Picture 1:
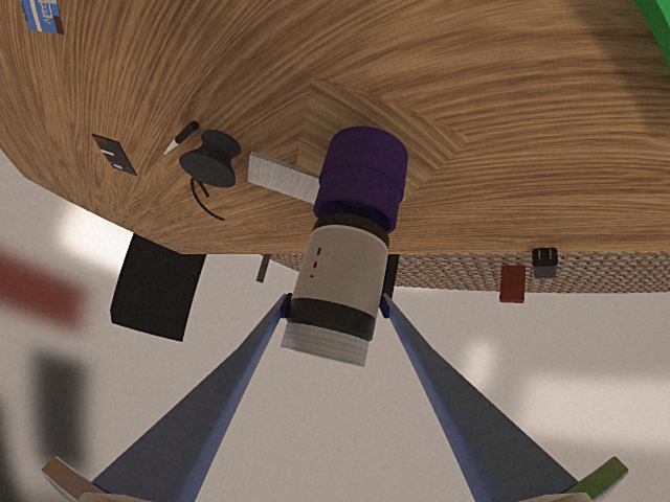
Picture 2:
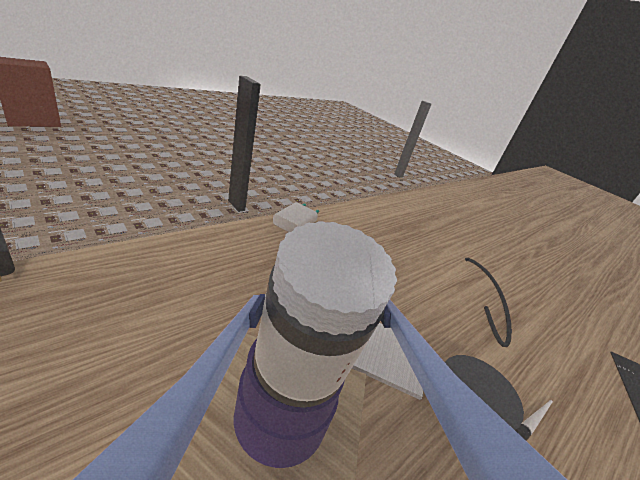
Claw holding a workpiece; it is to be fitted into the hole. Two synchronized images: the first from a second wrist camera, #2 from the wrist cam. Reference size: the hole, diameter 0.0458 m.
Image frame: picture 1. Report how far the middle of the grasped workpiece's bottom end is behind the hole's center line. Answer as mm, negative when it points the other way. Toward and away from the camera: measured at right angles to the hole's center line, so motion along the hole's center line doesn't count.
-7.3

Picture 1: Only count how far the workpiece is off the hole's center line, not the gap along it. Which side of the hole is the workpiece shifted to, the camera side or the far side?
The camera side, 7.3 mm.

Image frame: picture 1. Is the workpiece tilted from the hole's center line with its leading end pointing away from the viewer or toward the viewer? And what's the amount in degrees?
Away, 8°

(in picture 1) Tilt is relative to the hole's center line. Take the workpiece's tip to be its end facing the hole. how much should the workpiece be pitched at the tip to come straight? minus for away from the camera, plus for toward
+8°

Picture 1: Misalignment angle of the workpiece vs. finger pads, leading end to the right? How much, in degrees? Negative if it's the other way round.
13
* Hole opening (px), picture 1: (354,219)
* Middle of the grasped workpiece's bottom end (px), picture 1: (351,233)
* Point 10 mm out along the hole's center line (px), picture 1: (350,234)
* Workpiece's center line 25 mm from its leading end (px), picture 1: (342,274)
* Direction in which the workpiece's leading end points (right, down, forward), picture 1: [0.23, -0.88, 0.42]
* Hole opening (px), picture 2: (297,363)
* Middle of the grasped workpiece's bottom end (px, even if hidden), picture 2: (300,361)
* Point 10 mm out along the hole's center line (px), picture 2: (301,350)
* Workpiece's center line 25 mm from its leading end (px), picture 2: (311,332)
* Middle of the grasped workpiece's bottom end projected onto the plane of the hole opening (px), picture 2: (295,375)
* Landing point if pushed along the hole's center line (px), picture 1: (355,214)
